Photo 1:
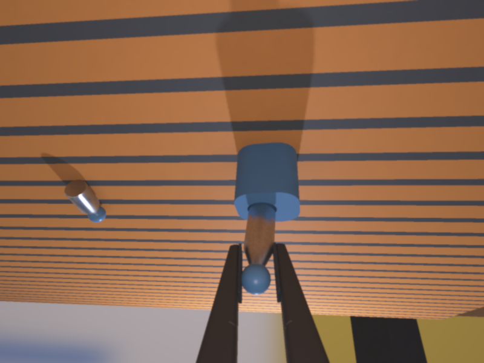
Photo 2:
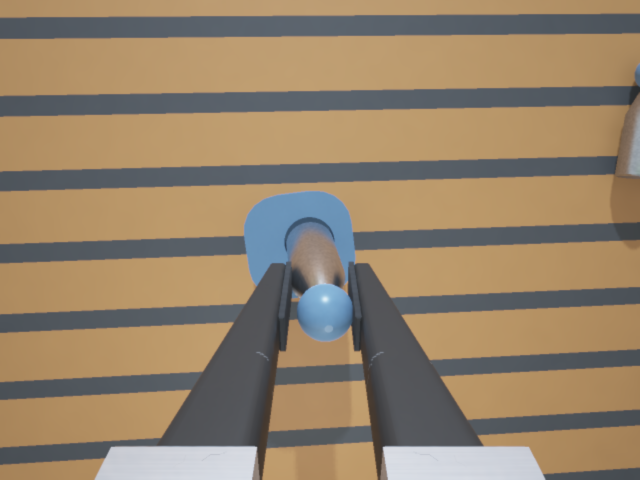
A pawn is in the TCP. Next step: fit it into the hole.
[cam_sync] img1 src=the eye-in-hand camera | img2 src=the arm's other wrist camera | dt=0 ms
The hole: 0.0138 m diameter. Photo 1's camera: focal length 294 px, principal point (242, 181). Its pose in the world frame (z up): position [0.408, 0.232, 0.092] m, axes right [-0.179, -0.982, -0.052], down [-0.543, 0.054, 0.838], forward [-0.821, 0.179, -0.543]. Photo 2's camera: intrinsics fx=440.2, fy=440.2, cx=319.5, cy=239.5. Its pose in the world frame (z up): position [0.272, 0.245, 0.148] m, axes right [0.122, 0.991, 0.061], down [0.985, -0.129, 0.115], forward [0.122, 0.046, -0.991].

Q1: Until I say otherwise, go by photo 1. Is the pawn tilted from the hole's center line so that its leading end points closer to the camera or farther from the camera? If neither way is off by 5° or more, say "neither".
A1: Farther
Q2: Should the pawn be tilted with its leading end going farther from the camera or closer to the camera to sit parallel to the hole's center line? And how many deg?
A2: 16.8° closer
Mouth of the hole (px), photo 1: (262, 209)
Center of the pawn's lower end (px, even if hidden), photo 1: (262, 213)
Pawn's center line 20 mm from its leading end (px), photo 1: (258, 248)
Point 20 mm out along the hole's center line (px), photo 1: (261, 250)
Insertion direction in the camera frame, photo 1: [0.05, -0.84, 0.54]
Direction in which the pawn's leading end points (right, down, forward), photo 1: [0.12, -0.64, 0.76]
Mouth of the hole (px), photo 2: (309, 242)
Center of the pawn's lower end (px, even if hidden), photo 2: (309, 243)
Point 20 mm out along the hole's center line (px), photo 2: (312, 252)
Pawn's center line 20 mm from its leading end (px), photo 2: (317, 278)
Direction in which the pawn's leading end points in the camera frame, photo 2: [-0.11, -0.40, 0.91]
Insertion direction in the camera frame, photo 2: [-0.06, -0.12, 0.99]
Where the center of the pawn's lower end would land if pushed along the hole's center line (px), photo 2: (309, 242)
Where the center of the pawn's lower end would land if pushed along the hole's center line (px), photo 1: (262, 209)
